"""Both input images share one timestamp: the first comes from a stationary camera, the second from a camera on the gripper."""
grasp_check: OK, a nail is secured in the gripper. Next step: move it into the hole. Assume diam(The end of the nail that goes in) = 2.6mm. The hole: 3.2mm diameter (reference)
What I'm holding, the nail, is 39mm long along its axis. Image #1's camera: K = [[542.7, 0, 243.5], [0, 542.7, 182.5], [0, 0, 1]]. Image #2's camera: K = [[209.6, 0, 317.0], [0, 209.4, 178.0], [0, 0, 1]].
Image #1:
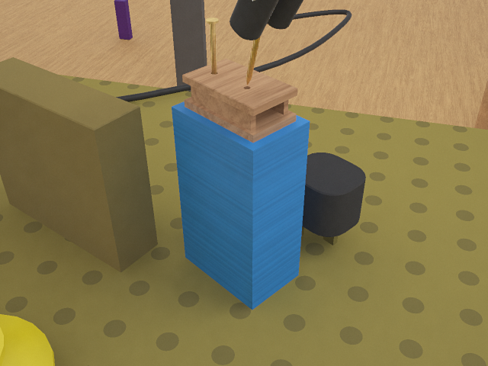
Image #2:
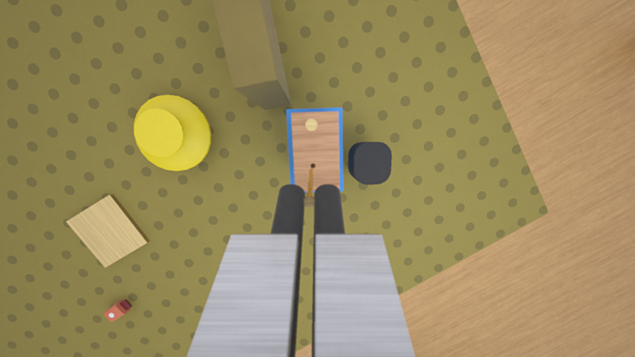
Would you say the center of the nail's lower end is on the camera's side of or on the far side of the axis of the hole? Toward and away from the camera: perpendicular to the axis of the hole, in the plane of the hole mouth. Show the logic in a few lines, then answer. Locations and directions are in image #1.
Tip at (247, 84), hole at (247, 87)
Gap along the axis ≈ 2.2 mm
Pushed straight in, it lands at (247, 89)
Its miss has a component of 1.4 px towards the camera
Scale that way ≈ 0.97 px/mm
Offset = 1.4 / 0.97 = 1.4 mm
=> Camera's side
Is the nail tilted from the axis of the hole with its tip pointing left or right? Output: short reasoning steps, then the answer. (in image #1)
Tip at (247, 84)
20 mm back along its center line: (255, 47)
If it were straight, that would be at (247, 41)
The difference has a component of 7.8 px right
At about 2.36 px/mm, that's 7.8 / 2.36 = 3.3 mm
Its tail end leans asin(3.3 / 20) = 9° that way, so its tip points left
=> Left
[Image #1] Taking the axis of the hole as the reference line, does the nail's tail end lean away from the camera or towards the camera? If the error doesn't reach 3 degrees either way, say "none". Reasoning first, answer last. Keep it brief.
If it were straight, the nail would be seen about 65° from end-on
It's seen about 53° from end-on
Its tail end leans 65 - 53 = 12° towards the camera, so its tip points away from the camera
=> Towards
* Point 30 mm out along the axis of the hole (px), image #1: (247, 22)
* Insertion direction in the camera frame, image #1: [0.01, 0.81, 0.58]
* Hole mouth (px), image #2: (313, 165)
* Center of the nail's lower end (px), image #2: (311, 168)
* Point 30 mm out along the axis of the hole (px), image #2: (313, 172)
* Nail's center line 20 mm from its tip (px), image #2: (310, 182)
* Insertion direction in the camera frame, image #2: [-0.02, -0.17, 0.99]
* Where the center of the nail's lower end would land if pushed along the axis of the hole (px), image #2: (311, 167)
